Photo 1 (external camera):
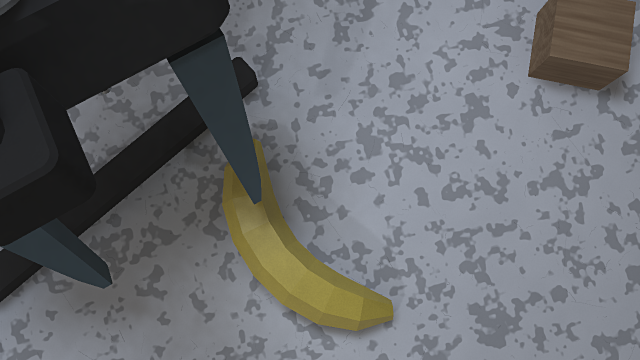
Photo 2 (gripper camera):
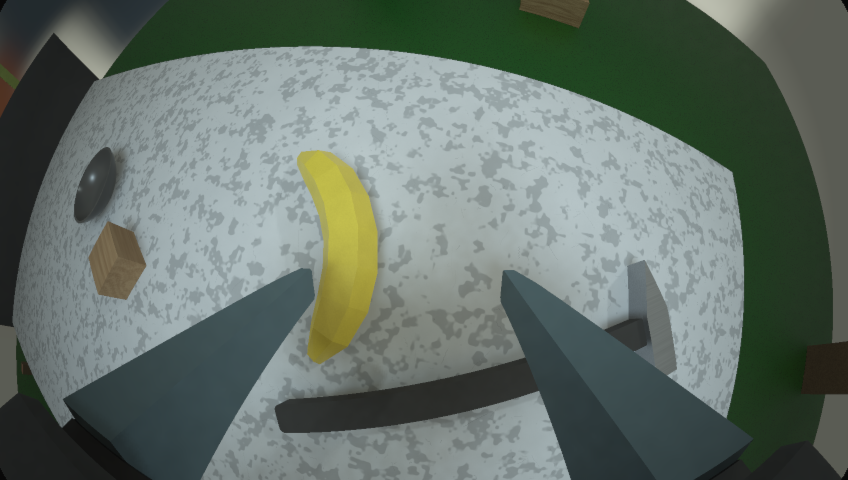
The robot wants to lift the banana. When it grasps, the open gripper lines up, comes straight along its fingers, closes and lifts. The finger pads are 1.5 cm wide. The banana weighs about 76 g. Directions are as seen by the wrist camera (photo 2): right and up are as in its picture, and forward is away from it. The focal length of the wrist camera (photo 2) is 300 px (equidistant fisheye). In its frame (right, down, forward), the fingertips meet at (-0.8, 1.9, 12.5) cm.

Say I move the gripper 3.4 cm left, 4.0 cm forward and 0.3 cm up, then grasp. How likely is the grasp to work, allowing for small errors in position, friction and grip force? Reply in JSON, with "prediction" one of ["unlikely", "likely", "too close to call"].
{"prediction": "too close to call"}
